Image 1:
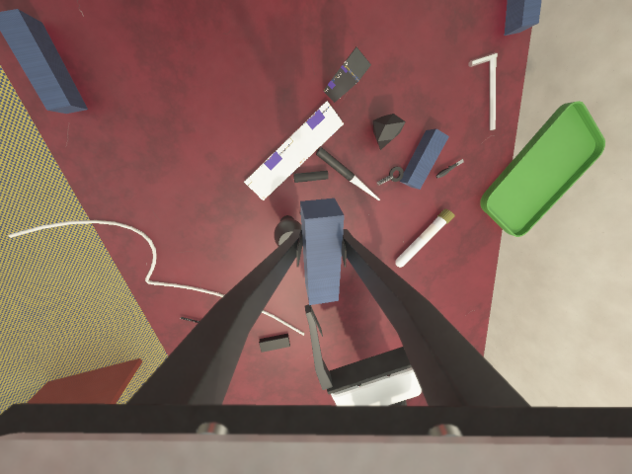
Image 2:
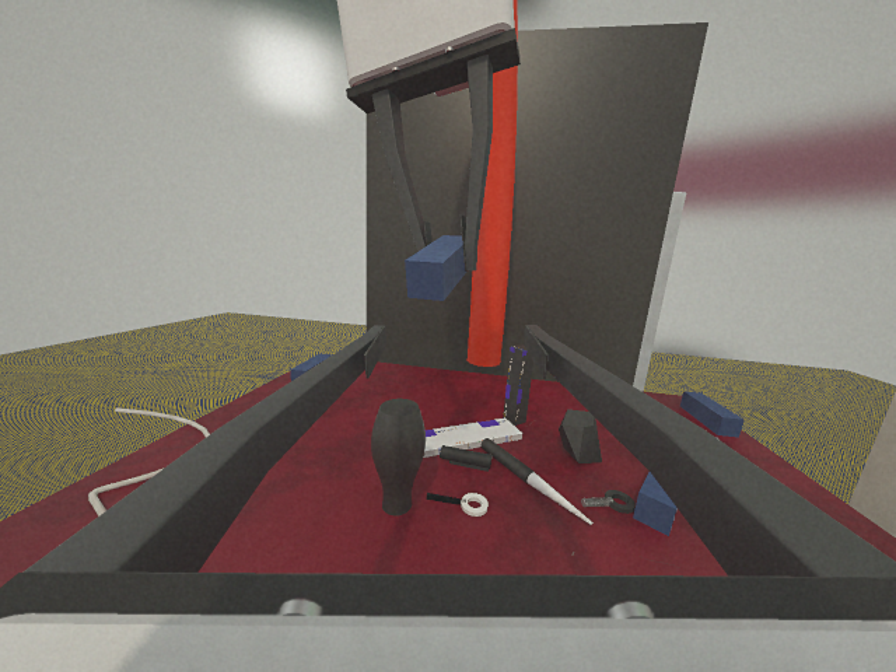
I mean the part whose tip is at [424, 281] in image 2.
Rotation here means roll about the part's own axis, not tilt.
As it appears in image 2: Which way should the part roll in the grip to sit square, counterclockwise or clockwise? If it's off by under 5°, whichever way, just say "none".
Counterclockwise
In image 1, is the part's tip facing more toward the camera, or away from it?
Away
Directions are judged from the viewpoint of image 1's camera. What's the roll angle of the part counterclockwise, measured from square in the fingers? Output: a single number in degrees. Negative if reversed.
10
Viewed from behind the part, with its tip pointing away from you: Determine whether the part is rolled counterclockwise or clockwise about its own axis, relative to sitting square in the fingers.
Counterclockwise
